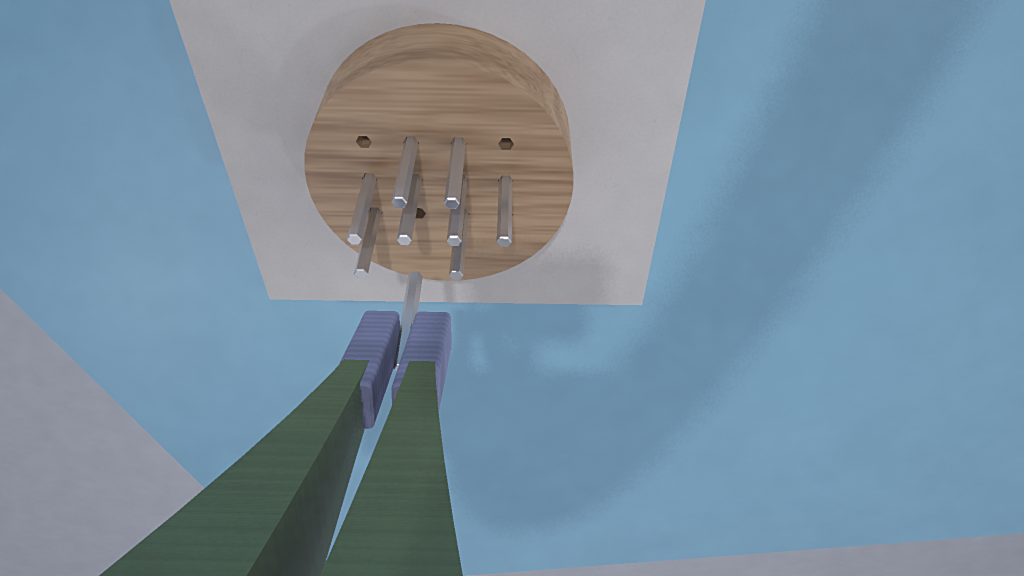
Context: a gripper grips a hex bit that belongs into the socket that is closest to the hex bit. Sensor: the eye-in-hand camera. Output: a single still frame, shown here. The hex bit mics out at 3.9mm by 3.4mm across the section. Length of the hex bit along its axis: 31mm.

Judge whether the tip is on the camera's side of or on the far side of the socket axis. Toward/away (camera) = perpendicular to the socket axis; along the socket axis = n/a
camera's side

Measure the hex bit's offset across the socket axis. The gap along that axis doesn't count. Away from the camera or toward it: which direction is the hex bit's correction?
Away from the camera.

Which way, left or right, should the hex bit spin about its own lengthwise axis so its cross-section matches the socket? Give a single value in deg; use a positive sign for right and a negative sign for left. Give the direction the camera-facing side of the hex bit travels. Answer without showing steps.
0

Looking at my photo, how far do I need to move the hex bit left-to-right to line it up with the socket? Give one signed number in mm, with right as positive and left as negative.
-1.8 mm

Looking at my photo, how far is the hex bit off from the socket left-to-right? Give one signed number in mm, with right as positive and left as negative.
+1.8 mm
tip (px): [415, 275]
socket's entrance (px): [418, 213]
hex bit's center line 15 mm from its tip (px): [409, 317]
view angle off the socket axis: 40 degrees
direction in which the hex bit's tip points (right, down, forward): [0.00, -0.71, 0.71]
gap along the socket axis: 0.0309 m
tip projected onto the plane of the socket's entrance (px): [426, 201]
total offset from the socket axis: 0.0051 m
